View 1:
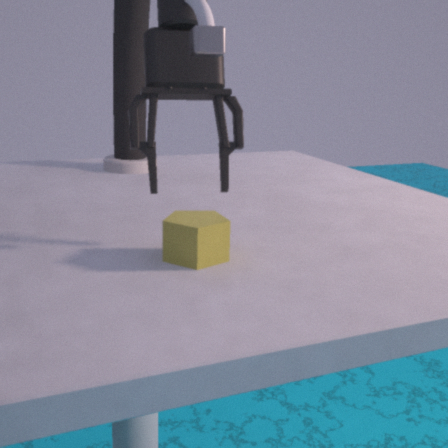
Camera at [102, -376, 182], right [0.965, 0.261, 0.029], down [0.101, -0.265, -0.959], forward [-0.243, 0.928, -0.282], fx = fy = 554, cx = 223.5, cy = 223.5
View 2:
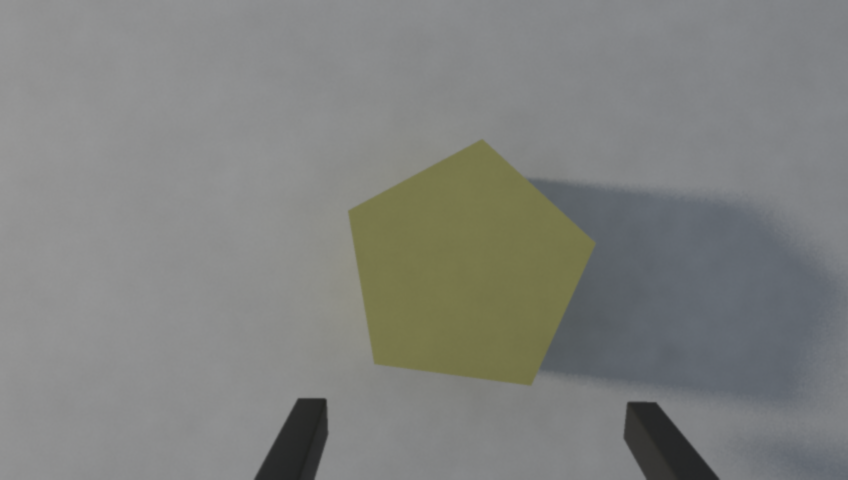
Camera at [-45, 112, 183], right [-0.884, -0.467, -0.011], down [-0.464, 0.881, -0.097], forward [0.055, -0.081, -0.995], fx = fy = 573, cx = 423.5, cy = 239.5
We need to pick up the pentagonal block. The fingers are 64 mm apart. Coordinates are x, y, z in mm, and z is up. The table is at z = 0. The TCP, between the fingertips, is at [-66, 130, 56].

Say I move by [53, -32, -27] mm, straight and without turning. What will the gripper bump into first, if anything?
The pentagonal block

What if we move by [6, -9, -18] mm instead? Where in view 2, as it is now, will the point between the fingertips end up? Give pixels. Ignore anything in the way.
[466, 357]

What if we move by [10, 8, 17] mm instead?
[414, 449]

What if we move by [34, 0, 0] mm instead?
[338, 344]
